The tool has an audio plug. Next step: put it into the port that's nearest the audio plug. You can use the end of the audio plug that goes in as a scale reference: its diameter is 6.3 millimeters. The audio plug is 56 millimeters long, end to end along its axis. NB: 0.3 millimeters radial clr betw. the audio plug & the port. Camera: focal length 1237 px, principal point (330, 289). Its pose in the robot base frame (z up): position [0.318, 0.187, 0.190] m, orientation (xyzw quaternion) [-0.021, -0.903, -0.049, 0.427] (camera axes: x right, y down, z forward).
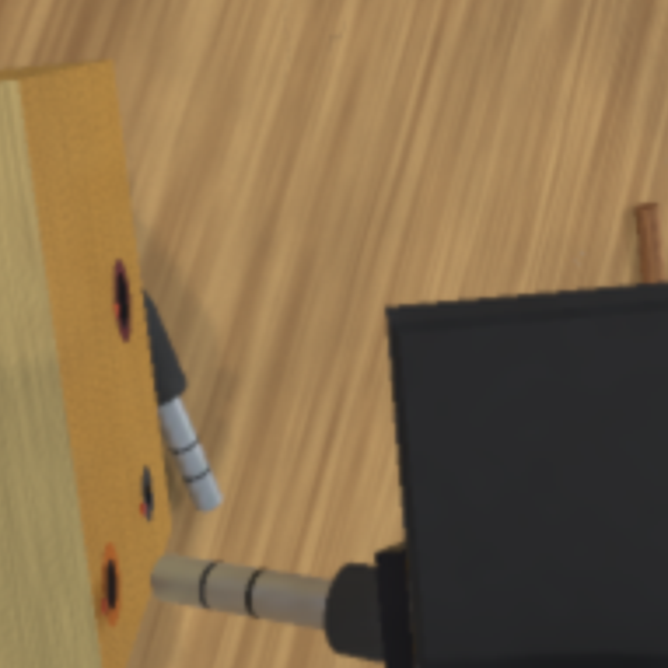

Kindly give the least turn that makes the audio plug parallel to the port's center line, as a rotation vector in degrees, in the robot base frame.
[3, -30, -1]
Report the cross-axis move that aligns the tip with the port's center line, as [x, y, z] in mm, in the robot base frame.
[0.4, 0.4, 0.3]
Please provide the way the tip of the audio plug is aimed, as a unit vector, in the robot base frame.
[0.14, 0.05, -0.99]
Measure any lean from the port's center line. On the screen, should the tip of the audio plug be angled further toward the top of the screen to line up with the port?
No
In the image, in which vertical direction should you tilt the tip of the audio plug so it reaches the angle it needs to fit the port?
Down
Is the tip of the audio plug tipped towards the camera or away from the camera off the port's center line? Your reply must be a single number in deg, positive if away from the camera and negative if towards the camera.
28.6
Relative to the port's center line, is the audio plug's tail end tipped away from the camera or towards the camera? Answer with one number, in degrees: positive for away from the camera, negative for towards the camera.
-28.6
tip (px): (160, 576)
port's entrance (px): (111, 584)
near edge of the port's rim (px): (105, 584)
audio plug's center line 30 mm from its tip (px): (347, 608)
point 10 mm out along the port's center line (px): (183, 578)
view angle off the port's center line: 77.5°
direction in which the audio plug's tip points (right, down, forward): [-0.85, -0.01, 0.53]
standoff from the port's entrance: 6.8 mm
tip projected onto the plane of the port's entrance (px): (111, 580)
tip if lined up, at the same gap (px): (160, 580)
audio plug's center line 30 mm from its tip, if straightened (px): (378, 559)
